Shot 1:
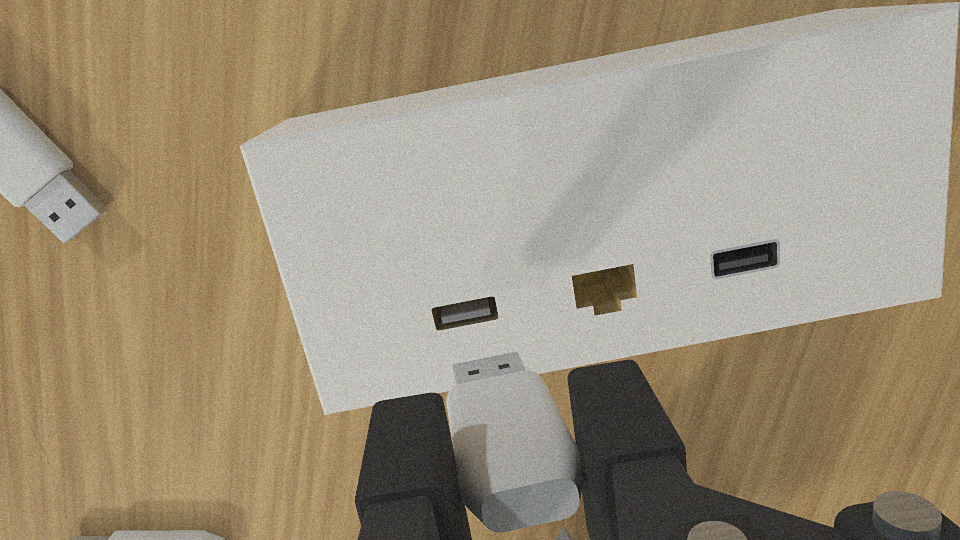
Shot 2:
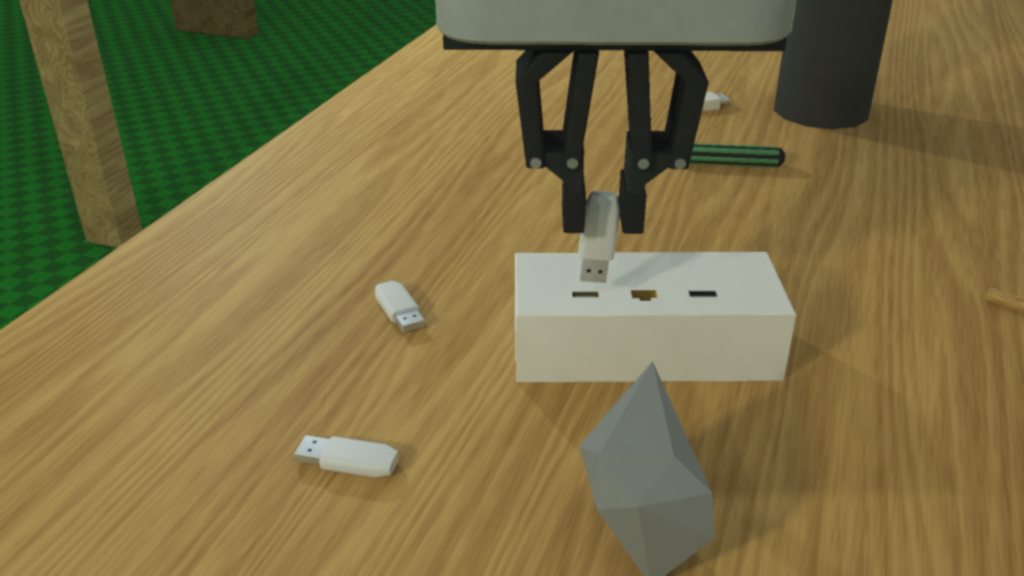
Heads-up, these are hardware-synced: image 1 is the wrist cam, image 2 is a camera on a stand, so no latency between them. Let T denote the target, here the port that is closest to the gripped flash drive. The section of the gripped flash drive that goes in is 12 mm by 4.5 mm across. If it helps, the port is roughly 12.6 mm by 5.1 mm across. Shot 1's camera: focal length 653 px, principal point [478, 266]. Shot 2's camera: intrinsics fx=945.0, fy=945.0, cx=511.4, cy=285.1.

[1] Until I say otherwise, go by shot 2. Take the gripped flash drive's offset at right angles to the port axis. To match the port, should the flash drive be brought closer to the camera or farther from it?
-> Farther
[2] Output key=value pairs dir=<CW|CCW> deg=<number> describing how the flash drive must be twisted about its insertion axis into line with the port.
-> dir=CCW deg=2
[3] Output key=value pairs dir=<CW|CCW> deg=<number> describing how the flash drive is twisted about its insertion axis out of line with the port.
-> dir=CW deg=2
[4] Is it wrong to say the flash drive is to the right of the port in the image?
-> No
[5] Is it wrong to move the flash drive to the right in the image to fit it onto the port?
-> Yes
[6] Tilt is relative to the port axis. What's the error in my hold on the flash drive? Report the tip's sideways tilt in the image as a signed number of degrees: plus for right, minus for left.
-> -4°
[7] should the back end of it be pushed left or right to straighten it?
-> left
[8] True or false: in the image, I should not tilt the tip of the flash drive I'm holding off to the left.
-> True
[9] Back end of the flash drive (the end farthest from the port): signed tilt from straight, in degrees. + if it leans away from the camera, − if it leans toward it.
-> 6°
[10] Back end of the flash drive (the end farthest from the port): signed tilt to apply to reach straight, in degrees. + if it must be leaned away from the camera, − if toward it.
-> -6°
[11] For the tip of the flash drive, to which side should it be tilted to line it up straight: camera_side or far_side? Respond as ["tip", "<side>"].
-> ["tip", "far_side"]
